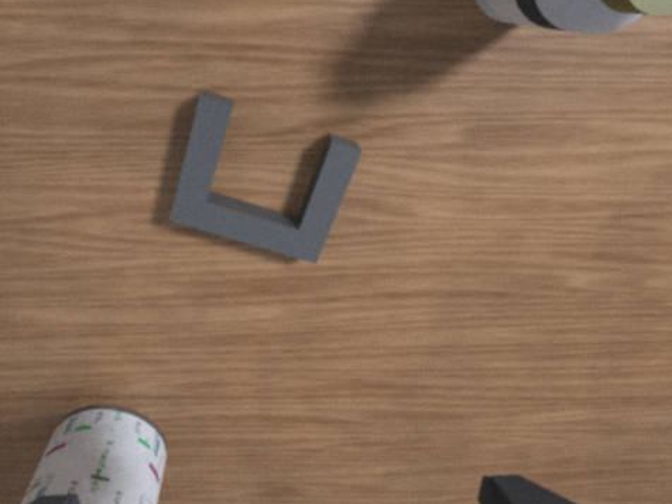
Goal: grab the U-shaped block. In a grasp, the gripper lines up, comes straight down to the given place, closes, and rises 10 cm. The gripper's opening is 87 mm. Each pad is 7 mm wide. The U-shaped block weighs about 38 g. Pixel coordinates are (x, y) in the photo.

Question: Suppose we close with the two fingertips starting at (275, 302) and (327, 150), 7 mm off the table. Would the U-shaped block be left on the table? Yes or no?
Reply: Yes
